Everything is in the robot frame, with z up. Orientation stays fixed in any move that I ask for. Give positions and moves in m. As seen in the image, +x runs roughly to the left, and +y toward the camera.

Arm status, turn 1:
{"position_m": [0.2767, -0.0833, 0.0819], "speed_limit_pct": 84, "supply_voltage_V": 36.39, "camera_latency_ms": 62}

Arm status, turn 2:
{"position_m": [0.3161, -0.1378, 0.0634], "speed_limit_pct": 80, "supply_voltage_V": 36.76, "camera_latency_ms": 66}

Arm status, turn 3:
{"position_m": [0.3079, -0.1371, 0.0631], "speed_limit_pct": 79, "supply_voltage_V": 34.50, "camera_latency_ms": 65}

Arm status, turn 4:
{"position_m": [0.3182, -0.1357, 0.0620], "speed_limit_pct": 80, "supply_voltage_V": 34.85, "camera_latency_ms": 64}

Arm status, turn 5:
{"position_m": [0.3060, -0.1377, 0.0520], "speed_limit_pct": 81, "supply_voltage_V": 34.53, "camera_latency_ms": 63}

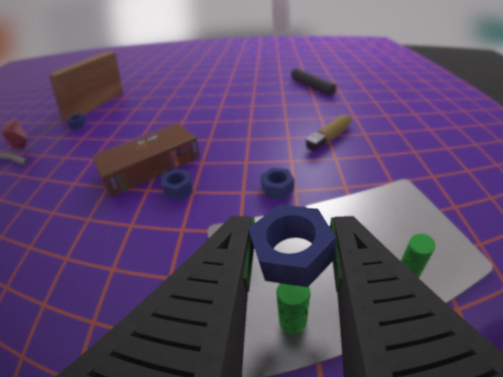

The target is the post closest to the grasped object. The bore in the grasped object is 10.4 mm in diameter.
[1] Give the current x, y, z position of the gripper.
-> [0.3060, -0.1377, 0.0520]

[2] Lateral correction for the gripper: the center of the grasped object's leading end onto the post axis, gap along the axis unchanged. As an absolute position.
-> [0.3059, -0.1398, 0.0520]
